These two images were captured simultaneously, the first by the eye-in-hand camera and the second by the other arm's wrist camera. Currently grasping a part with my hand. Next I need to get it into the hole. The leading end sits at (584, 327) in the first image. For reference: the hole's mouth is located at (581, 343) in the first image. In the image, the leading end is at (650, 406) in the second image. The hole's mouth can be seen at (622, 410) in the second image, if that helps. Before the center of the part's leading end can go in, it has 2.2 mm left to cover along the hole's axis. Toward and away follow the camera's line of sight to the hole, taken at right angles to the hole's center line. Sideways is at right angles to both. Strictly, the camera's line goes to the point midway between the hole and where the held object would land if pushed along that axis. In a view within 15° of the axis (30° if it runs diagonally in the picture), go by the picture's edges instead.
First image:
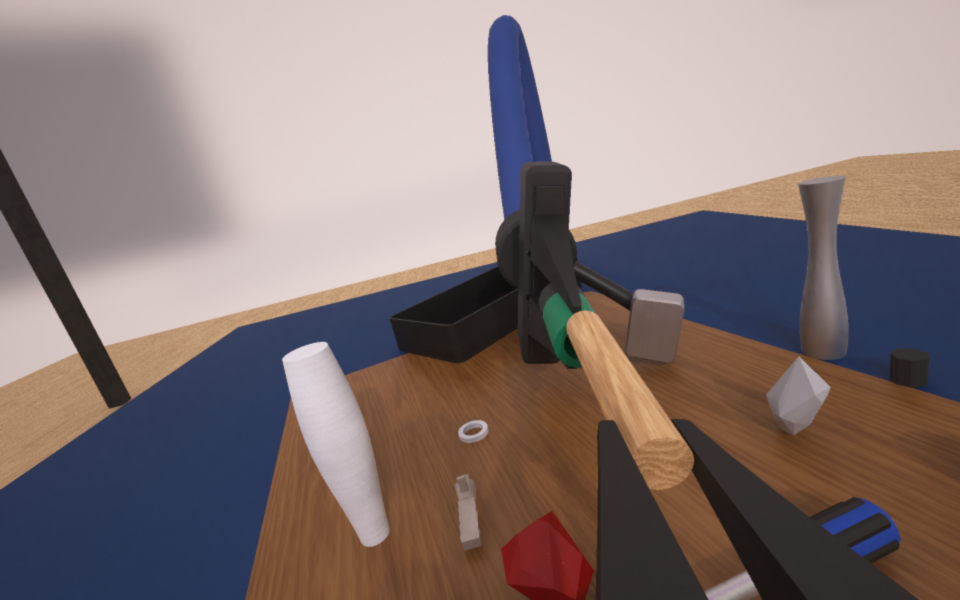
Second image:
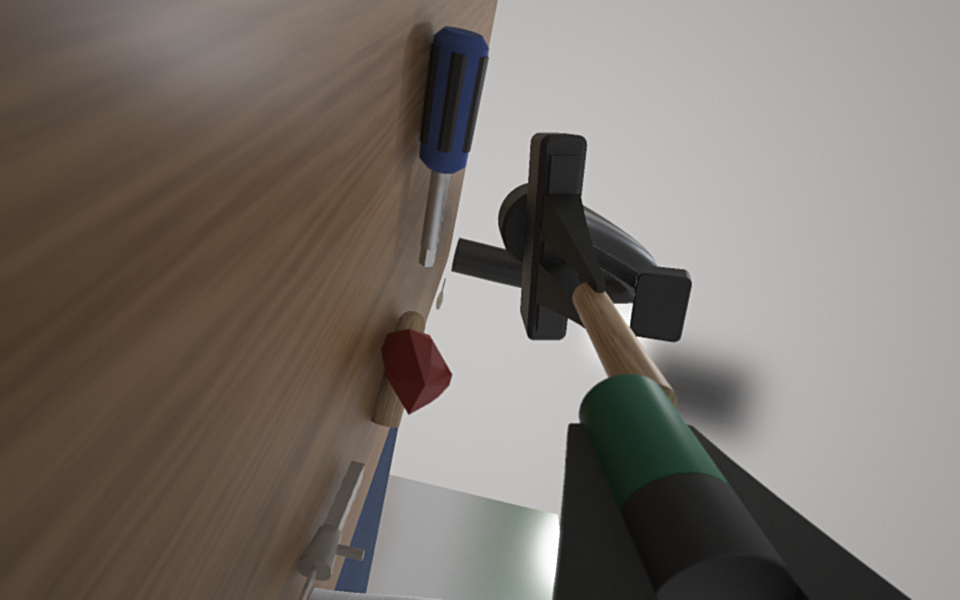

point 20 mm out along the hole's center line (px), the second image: (604, 375)
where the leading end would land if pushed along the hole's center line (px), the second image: (653, 410)
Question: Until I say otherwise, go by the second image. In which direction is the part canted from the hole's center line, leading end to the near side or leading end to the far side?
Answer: near side
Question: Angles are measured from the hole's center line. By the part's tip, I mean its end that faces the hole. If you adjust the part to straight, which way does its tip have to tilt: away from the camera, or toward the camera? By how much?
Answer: Away from the camera, 1.8 degrees
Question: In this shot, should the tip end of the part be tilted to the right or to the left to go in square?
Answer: It should be tilted to the right.
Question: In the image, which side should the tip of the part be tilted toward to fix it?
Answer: Right
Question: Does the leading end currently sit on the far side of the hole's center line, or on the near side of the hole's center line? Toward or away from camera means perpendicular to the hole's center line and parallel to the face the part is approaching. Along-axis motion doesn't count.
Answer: far side
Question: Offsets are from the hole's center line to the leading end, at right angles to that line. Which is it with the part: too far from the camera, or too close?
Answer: Too far from the camera, 5.4 mm.
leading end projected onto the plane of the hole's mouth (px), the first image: (583, 325)
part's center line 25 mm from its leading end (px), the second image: (627, 365)
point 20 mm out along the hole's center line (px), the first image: (591, 364)
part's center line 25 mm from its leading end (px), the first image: (596, 349)
